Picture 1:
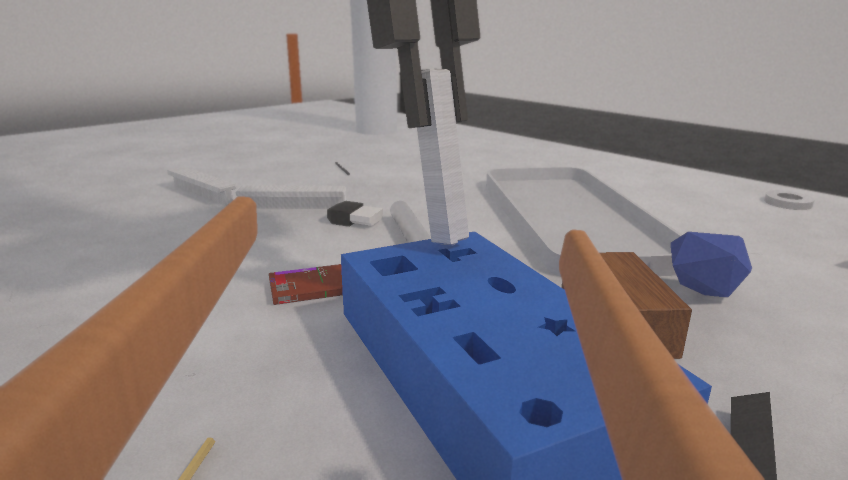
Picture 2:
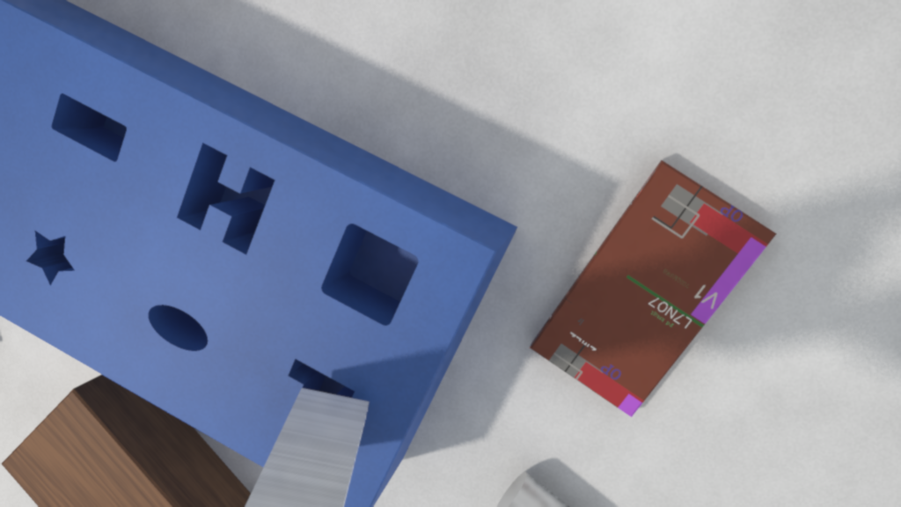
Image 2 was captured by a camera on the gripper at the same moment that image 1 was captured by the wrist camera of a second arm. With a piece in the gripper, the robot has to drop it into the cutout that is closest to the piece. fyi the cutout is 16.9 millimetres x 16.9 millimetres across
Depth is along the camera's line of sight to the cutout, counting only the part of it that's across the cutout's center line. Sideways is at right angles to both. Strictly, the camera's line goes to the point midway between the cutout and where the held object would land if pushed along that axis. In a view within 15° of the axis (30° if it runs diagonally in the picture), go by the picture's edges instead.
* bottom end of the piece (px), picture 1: (453, 241)
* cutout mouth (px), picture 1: (459, 253)
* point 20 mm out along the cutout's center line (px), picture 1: (460, 216)
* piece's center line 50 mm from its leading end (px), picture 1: (441, 145)
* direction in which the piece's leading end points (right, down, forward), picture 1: [0.13, 0.97, 0.18]
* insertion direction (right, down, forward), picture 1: [-0.01, 0.93, 0.37]
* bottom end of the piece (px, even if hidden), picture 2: (330, 423)
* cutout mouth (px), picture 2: (312, 403)
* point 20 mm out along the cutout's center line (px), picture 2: (274, 438)
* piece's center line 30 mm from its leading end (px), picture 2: (304, 495)
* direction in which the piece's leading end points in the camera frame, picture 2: [0.00, -0.25, 0.97]
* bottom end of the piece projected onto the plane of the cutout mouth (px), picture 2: (336, 416)
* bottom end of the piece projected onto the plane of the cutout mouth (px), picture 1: (453, 248)
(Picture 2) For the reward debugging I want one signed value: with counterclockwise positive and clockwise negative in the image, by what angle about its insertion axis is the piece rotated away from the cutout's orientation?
12°
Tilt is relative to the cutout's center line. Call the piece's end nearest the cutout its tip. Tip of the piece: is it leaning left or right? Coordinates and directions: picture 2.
Left.
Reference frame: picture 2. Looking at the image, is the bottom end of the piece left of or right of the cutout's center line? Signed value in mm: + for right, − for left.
6.5
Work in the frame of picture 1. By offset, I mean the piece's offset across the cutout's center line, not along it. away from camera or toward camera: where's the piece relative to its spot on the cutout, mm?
away from camera, 6.0 mm
